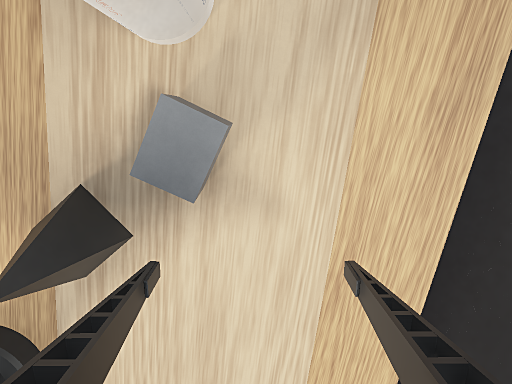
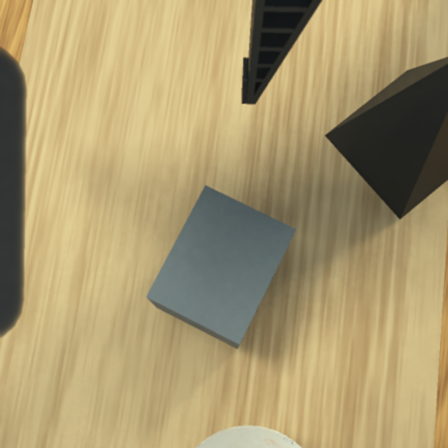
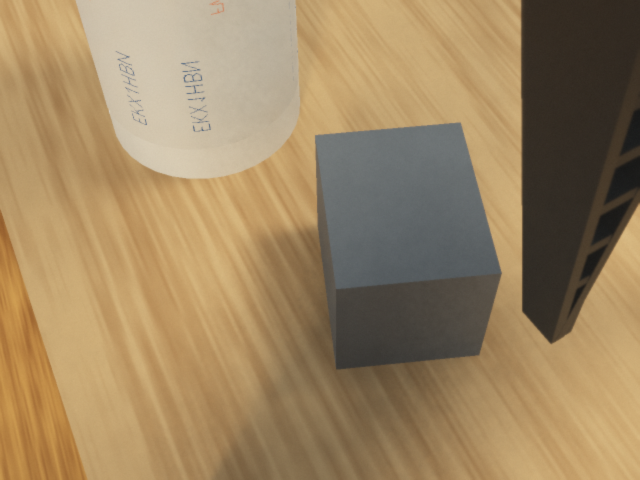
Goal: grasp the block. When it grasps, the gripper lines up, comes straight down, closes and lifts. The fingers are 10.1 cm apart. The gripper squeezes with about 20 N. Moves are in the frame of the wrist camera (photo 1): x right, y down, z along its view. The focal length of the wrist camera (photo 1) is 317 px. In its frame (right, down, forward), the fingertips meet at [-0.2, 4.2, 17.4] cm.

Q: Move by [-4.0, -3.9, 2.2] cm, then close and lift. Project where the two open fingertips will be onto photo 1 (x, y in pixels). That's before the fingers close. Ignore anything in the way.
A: [106, 197] and [270, 197]

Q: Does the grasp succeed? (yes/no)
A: no

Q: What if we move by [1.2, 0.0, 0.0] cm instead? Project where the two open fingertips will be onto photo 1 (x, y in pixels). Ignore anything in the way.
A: [181, 268] and [365, 268]

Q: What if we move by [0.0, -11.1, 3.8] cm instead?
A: [177, 89] and [328, 90]

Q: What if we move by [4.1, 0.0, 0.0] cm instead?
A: [234, 268] and [417, 268]

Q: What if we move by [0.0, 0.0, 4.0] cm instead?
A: [178, 254] and [327, 253]

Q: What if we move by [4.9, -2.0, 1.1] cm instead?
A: [250, 229] and [422, 229]

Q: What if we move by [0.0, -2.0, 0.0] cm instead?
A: [160, 232] and [343, 231]

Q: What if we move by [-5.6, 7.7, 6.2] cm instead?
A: [110, 351] and [245, 350]

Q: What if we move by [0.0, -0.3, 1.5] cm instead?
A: [167, 258] and [337, 257]
